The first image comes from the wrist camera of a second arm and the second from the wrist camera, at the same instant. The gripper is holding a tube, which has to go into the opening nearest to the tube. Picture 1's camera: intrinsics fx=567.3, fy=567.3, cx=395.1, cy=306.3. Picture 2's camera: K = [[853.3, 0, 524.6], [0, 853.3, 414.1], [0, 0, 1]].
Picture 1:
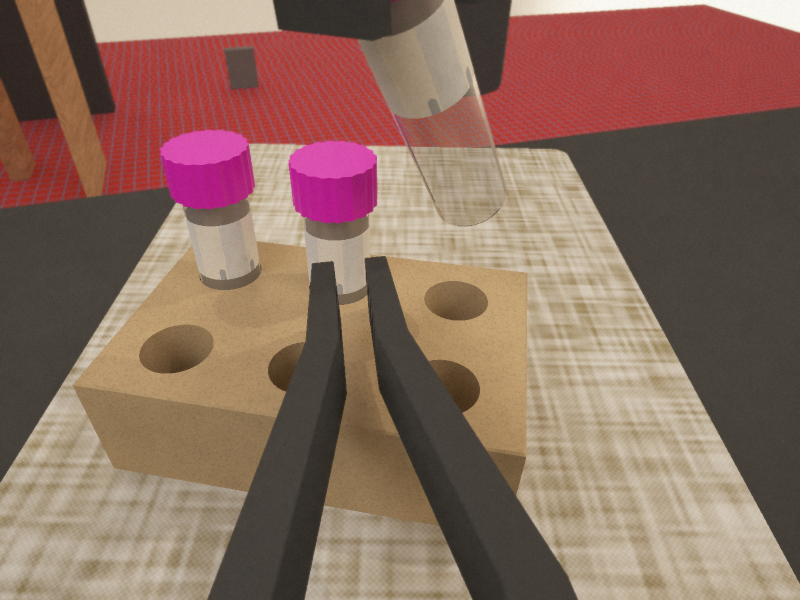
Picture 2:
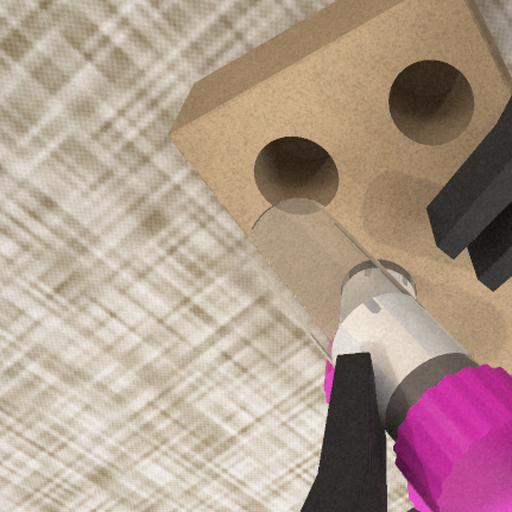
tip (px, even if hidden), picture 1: (471, 199)
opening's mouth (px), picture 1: (456, 299)
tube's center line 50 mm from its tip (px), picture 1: (418, 57)
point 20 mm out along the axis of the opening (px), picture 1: (461, 251)
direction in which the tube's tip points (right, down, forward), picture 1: [0.34, 0.48, 0.81]
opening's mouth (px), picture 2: (296, 176)
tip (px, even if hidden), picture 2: (291, 239)
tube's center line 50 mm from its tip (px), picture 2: (399, 360)
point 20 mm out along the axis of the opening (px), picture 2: (290, 210)
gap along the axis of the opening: 40.5 mm
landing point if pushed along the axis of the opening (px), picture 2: (304, 166)
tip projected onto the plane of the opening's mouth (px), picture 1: (459, 306)
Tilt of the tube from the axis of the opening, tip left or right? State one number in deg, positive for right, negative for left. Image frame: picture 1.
18
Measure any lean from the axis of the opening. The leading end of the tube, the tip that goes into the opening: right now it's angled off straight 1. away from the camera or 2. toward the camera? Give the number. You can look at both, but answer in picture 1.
1
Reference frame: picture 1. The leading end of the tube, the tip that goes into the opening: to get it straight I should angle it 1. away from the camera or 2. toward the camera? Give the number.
2
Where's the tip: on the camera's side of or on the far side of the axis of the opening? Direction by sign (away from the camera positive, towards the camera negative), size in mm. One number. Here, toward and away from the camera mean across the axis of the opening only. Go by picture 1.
-3.3
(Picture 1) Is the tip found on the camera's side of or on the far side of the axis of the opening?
camera's side
